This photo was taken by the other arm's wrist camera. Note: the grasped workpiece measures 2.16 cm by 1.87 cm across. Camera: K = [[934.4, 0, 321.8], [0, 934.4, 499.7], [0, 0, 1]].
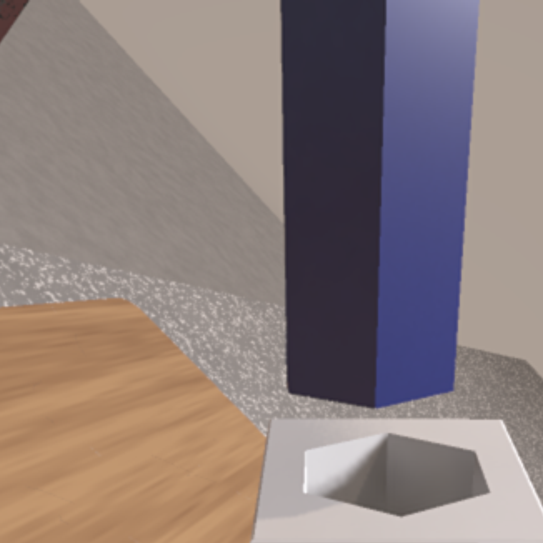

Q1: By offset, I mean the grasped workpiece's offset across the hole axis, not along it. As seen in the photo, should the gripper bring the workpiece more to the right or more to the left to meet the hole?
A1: It should bring it more to the right.
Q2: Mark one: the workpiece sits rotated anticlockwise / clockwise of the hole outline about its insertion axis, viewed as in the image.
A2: anticlockwise
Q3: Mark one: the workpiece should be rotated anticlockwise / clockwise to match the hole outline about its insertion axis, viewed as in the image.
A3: clockwise
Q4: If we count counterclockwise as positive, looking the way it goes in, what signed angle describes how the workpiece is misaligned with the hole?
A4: 3°
